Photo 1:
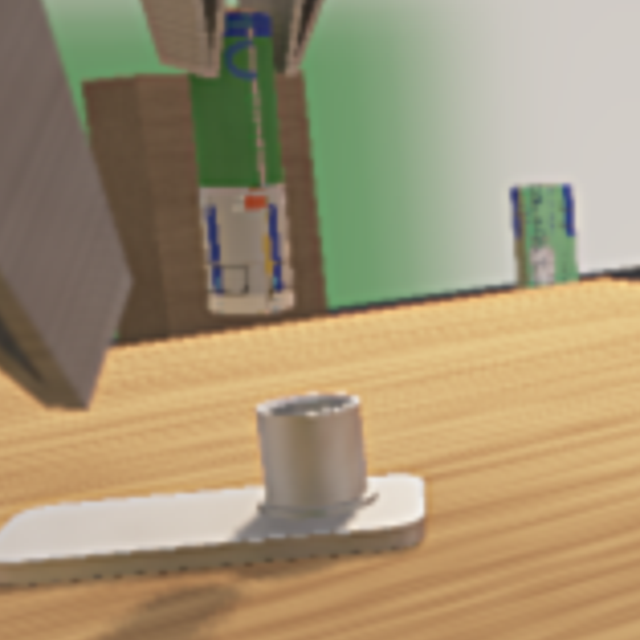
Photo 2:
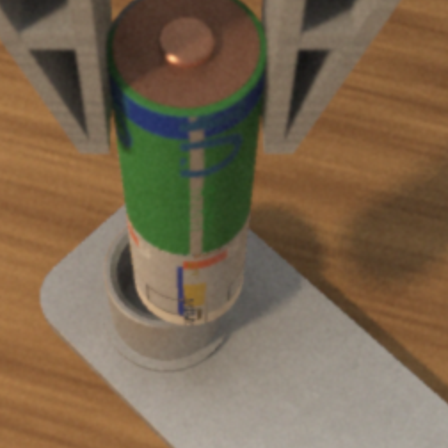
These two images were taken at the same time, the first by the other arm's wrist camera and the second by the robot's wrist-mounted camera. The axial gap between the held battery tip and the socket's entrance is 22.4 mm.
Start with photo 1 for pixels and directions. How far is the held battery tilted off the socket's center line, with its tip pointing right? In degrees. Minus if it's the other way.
-2
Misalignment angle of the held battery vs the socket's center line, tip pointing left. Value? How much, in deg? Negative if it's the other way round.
2
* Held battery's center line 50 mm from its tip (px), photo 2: (187, 116)
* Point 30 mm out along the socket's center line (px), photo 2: (161, 202)
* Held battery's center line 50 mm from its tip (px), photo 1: (232, 83)
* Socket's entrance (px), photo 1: (307, 403)
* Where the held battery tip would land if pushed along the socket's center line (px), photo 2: (188, 317)
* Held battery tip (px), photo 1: (252, 308)
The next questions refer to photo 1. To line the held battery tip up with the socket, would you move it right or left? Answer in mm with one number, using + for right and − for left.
10
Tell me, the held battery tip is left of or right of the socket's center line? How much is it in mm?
Left, 10 mm
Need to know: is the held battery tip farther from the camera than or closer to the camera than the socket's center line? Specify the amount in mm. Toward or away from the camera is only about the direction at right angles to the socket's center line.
Farther, 5 mm
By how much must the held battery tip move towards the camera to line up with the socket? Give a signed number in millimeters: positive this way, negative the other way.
5
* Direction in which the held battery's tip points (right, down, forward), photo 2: [0.01, 0.47, 0.88]
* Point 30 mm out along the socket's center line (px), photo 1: (293, 274)
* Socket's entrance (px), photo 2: (164, 268)
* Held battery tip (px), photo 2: (188, 274)
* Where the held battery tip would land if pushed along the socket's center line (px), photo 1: (263, 403)
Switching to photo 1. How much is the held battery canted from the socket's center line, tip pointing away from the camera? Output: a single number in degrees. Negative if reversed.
1
